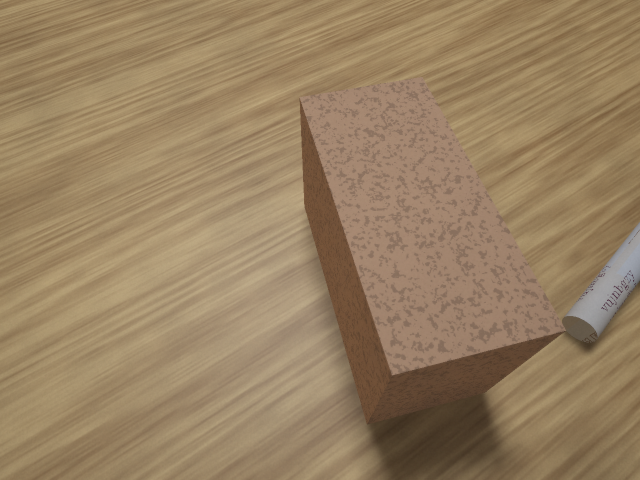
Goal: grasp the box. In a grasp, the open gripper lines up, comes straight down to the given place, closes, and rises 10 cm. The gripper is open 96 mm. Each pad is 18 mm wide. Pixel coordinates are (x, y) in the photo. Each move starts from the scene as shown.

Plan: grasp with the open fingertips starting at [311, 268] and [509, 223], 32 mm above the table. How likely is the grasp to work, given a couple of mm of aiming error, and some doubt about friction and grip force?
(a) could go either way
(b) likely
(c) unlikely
b

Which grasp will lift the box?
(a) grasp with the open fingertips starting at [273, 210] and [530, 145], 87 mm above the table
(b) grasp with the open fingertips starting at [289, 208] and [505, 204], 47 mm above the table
(b)

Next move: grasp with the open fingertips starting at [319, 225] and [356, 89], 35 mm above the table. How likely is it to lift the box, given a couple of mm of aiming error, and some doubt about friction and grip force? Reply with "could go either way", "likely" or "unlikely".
unlikely

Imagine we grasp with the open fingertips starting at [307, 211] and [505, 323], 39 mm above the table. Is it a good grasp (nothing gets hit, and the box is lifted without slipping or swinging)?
No.
